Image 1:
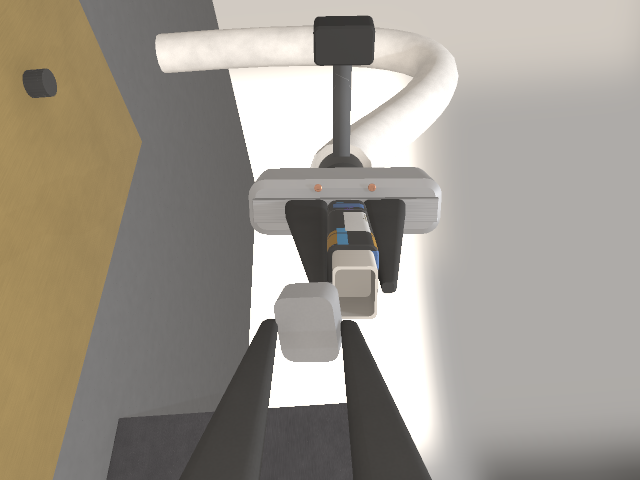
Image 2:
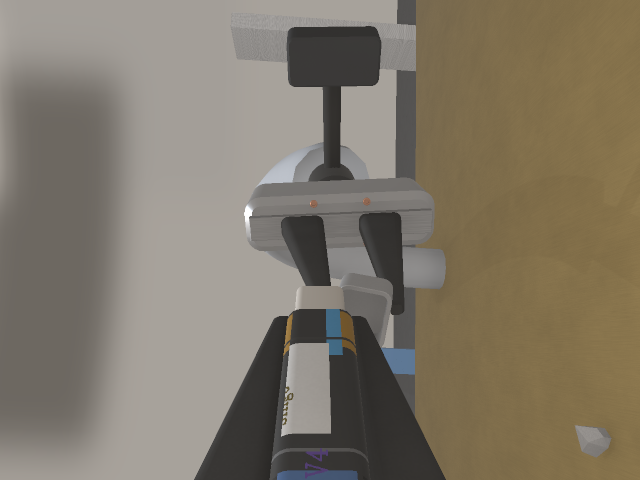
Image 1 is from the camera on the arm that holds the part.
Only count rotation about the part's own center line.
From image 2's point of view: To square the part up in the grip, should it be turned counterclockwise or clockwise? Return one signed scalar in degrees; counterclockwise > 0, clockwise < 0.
9
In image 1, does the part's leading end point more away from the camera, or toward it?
Away
